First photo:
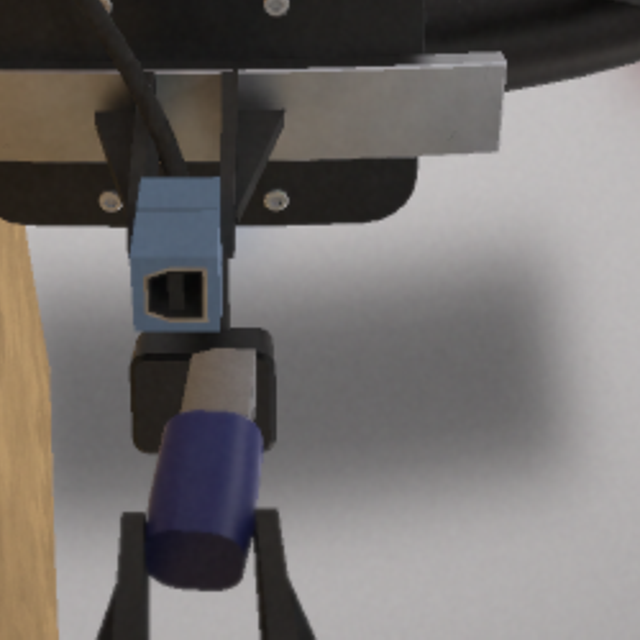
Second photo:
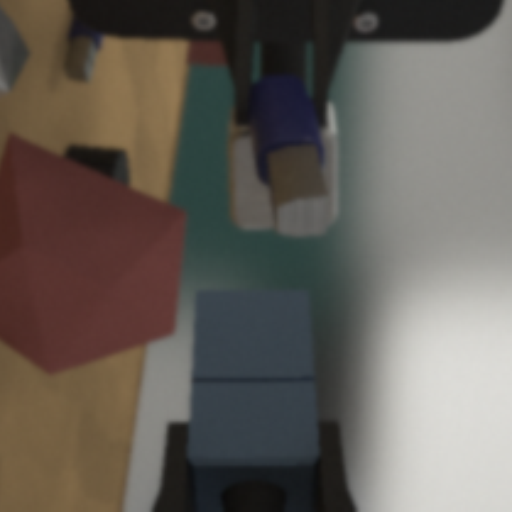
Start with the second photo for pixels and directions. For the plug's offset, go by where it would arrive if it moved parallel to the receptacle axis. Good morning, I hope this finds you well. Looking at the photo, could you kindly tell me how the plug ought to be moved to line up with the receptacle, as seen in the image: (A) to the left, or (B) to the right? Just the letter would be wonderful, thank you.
A
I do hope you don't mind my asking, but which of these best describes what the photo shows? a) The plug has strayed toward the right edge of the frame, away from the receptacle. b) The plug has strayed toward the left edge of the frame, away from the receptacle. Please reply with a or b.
a
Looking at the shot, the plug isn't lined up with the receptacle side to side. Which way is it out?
Right
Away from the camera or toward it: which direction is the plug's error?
Away from the camera.
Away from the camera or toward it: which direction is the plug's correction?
Toward the camera.
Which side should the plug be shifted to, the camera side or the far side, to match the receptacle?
The camera side, 9.7 mm.
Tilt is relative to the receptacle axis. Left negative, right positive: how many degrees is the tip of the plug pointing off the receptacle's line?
5°
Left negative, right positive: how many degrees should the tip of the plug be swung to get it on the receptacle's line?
-5°
